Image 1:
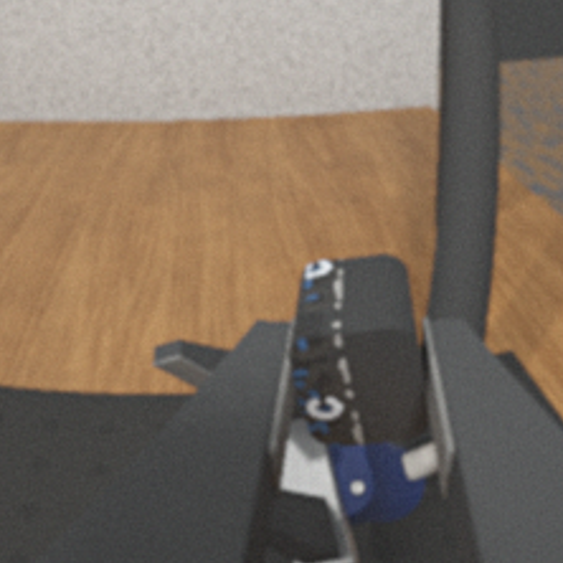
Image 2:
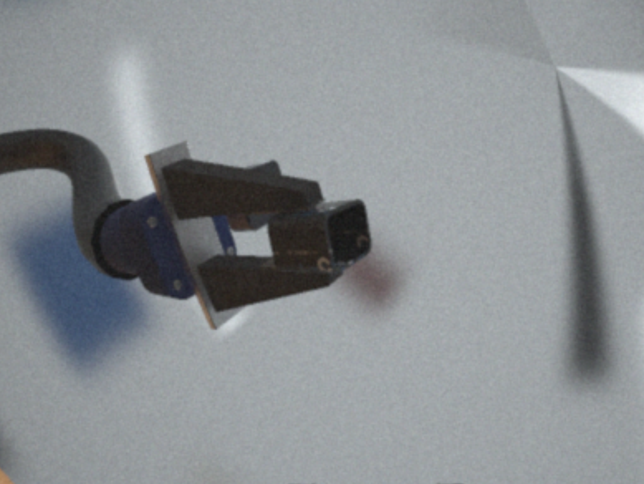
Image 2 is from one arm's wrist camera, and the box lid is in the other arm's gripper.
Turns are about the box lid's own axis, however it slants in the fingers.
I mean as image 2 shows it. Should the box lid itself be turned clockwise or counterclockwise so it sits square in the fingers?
Counterclockwise

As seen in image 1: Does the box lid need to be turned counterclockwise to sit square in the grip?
No
